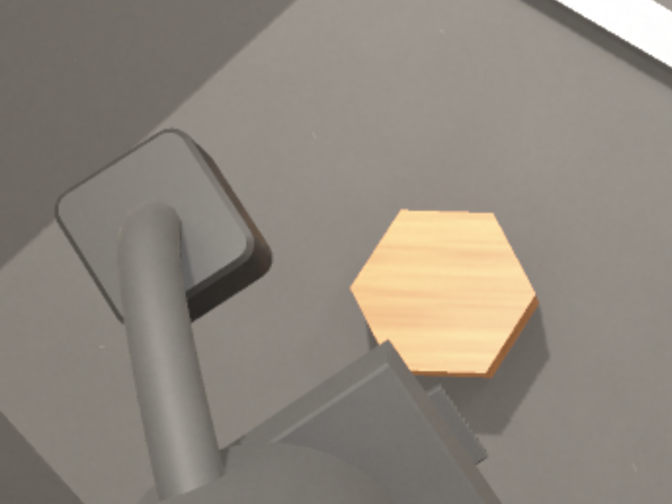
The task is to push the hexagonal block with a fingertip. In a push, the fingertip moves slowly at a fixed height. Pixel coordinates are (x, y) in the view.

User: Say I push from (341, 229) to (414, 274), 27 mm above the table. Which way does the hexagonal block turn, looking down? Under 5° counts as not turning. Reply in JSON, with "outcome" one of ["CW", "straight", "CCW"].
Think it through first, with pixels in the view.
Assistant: In the view, it goes mostly right.
The center of mass is at (447, 295). Projected to the push's height, it's at (444, 292).
The push's line passes through the center of mass.
Pushing right, through the center of mass, slides it with almost no turn.
Answer: {"outcome": "straight"}
